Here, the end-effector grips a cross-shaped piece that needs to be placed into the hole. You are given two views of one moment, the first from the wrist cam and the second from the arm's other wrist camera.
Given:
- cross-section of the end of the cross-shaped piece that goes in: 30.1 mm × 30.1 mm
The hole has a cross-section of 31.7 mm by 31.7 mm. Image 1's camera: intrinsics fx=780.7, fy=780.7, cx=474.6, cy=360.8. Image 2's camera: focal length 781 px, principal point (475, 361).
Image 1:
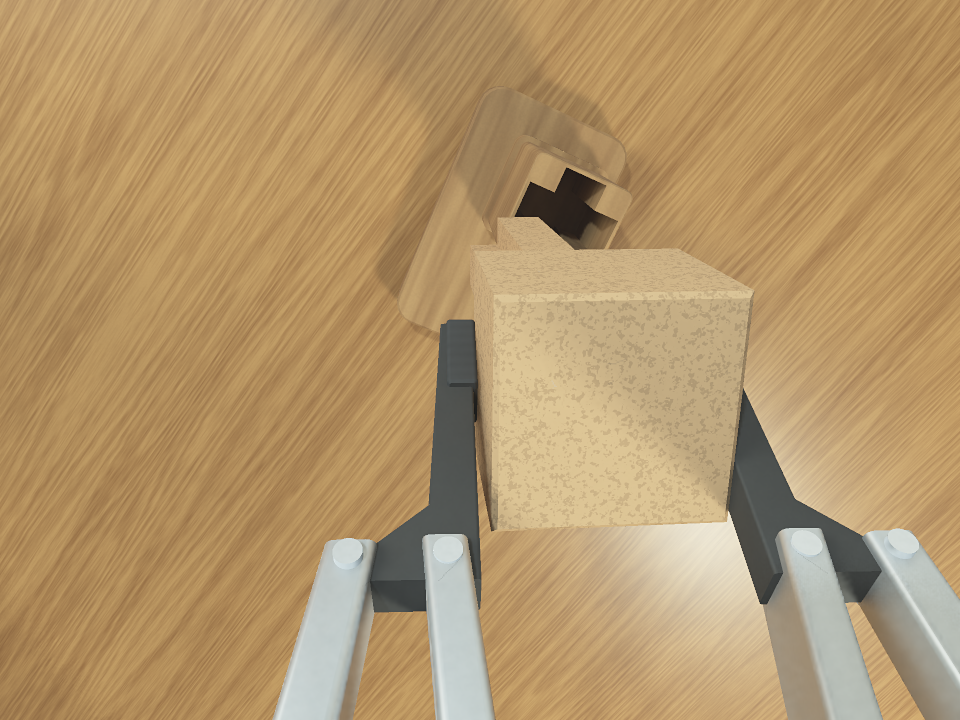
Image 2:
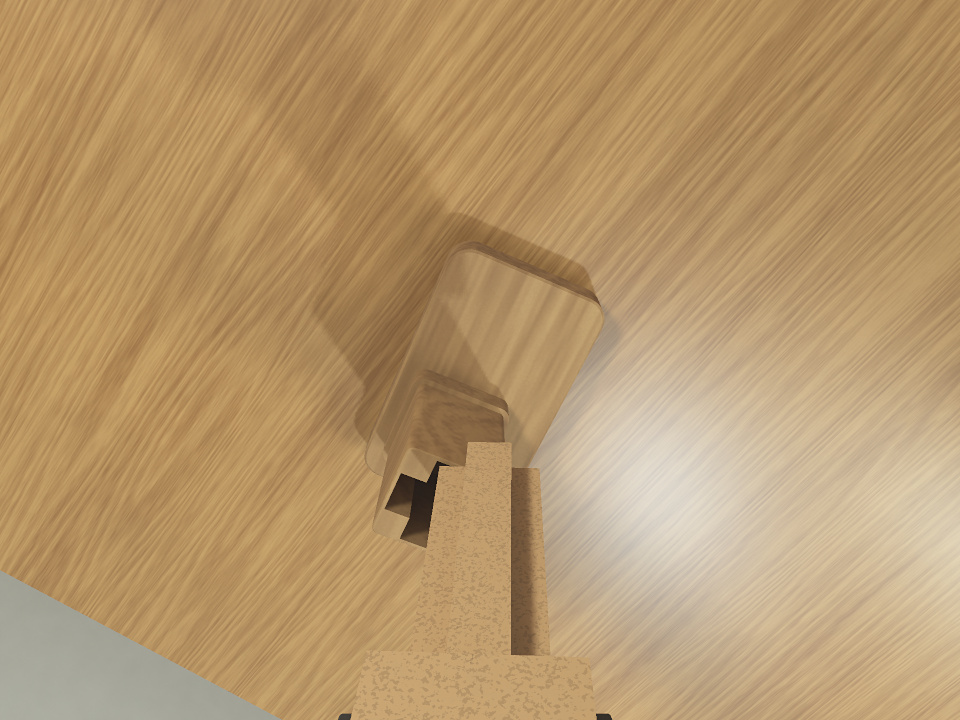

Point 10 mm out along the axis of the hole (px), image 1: (569, 227)

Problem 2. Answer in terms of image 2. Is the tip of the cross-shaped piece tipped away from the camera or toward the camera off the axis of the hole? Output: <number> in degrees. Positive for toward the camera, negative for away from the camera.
+1

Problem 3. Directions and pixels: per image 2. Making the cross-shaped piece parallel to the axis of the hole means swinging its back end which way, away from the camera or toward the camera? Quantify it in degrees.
Toward, 1°

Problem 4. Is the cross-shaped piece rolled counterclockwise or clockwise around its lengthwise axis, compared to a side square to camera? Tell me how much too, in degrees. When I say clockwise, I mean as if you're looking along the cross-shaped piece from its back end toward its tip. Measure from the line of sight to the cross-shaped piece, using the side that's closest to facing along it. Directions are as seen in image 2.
Counterclockwise, 2°
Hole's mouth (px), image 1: (564, 222)

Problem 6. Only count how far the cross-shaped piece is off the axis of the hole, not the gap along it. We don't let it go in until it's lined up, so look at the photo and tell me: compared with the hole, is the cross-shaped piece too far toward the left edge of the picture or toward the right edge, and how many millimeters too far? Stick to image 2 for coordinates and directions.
Toward the right edge, 15 mm

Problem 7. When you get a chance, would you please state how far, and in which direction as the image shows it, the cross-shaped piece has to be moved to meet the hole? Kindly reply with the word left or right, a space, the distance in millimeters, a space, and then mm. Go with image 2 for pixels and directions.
left 15 mm

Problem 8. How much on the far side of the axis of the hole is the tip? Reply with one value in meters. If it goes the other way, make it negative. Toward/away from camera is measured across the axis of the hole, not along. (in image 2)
-0.013

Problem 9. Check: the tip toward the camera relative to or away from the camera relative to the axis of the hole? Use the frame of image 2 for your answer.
Toward
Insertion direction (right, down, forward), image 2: [0.01, -0.39, 0.92]
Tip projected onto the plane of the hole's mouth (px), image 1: (515, 260)

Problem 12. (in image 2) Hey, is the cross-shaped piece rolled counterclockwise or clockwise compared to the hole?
Counterclockwise

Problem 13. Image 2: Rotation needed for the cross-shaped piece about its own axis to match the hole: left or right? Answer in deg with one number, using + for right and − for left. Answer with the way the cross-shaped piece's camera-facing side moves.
+24
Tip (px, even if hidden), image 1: (516, 263)
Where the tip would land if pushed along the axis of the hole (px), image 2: (489, 474)
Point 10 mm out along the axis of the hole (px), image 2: (437, 526)
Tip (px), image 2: (489, 483)
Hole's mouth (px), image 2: (438, 508)
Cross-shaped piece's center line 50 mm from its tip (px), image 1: (541, 301)

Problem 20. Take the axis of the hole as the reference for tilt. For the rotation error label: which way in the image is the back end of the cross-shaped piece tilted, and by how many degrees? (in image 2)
Left, 2°

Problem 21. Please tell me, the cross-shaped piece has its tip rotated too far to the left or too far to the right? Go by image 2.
Too far to the right.
